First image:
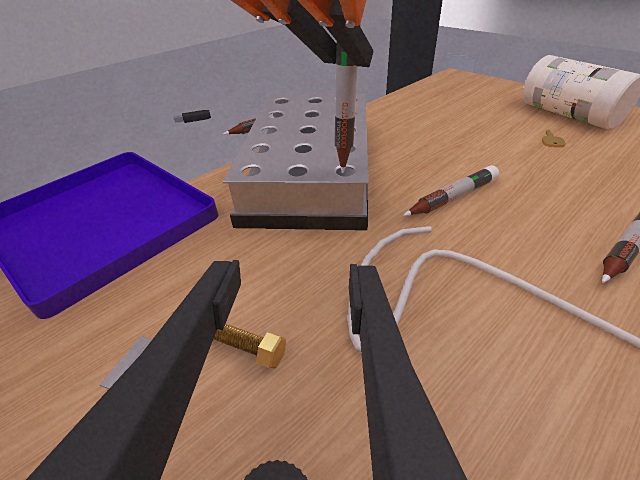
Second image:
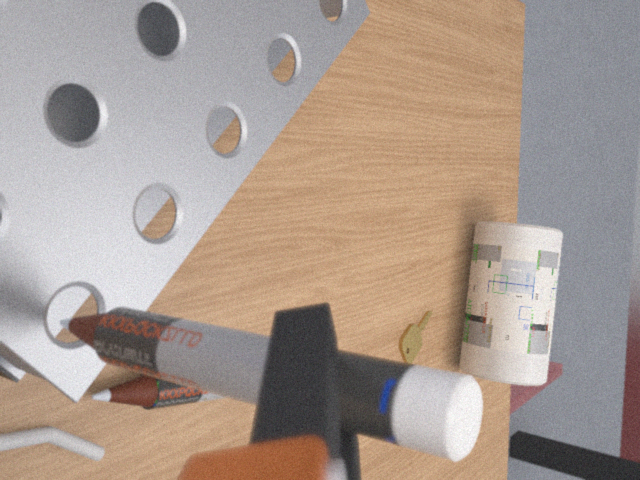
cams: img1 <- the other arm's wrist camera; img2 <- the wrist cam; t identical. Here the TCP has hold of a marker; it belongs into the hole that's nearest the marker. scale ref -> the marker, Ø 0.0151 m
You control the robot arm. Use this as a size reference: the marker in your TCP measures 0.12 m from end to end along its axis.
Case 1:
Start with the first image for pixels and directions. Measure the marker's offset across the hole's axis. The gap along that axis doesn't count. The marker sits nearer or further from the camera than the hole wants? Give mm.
Nearer, 4.0 mm.

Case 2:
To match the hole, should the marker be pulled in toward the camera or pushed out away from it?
Pushed out

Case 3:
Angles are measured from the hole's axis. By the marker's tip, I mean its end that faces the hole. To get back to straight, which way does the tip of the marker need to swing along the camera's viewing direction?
Away from the camera

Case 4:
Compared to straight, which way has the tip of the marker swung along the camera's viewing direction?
Toward the camera

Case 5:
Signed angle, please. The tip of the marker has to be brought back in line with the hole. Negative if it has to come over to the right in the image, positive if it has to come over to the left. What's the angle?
-2.3°

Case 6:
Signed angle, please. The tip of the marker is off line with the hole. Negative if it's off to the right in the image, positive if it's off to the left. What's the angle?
2.3°

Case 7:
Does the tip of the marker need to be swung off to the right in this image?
Yes.

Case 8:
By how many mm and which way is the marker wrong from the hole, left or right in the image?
2.3 mm left
